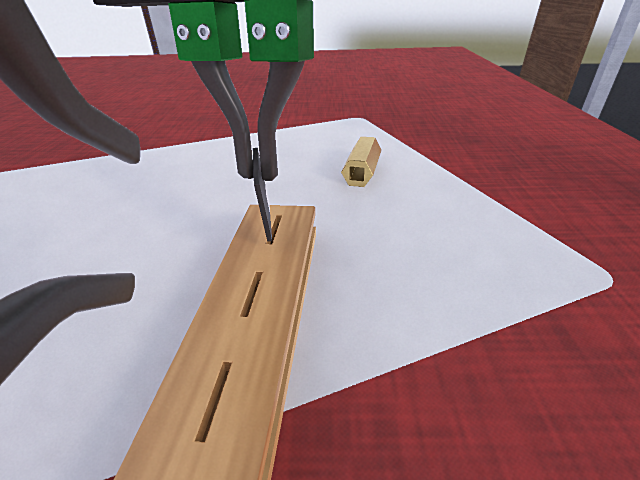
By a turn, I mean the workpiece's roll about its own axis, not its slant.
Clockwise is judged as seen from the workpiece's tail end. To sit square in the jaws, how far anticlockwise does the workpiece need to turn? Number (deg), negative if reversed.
-26
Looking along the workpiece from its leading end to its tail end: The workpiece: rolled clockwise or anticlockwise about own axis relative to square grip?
clockwise
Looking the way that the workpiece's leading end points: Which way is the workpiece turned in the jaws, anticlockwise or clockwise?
anticlockwise
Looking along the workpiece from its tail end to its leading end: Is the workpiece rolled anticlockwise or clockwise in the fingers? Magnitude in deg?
26° anticlockwise
